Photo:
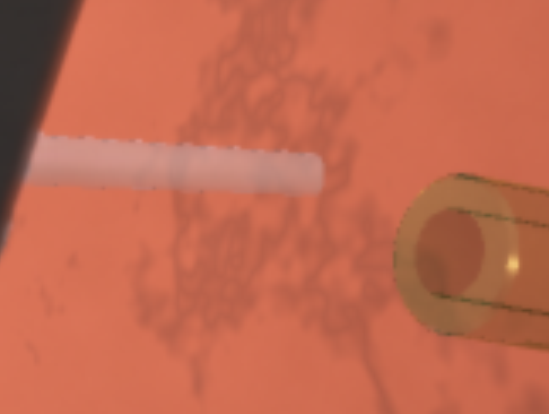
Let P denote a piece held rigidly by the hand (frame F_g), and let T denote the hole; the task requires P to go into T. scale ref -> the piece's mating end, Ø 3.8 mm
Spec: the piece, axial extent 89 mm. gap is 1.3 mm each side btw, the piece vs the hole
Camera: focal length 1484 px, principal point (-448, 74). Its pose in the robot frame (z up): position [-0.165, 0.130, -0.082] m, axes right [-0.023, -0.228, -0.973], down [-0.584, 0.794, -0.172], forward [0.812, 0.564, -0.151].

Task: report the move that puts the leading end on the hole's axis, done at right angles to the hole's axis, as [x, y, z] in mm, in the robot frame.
[-5.3, 1.1, 0.0]
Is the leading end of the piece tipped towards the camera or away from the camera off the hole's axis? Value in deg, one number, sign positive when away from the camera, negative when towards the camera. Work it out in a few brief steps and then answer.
If it were straight, the piece would be seen about 54° from end-on
It's seen about 63° from end-on
Its tail end leans 63 - 54 = 9° away from the camera, so its leading end points towards the camera
Answer: -9
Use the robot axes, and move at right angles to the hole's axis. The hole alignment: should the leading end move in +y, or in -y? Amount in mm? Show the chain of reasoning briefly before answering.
Move down in the image ≈ 3.9 mm, along [-0.57, 0.82, 0.00]
Move away from the camera ≈ -3.8 mm, along [0.82, 0.57, 0.00]
y: 3.9 × 0.82 + -3.8 × 0.57 = 1.0 mm
Answer: 1.0 mm +y
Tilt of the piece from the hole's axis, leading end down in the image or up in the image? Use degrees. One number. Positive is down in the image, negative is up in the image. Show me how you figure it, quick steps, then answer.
Leading end at (313, 174)
10 mm back along its center line: (176, 167)
If it were straight, that would be at (189, 151)
The difference has a component of 17.2 px down in the image
At about 13.77 px/mm, that's 17.2 / 13.77 = 1.2 mm
Its tail end leans asin(1.2 / 10) = 7° that way, so its leading end points up in the image
Answer: -7
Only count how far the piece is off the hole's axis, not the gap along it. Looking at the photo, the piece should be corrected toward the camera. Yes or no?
Yes
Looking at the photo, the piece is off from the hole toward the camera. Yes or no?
No
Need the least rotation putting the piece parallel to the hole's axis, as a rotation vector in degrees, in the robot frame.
[11, -3, 0]
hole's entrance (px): (448, 253)
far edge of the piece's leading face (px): (303, 172)
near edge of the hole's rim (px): (483, 260)
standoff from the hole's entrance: 8.8 mm
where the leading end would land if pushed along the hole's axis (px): (419, 193)
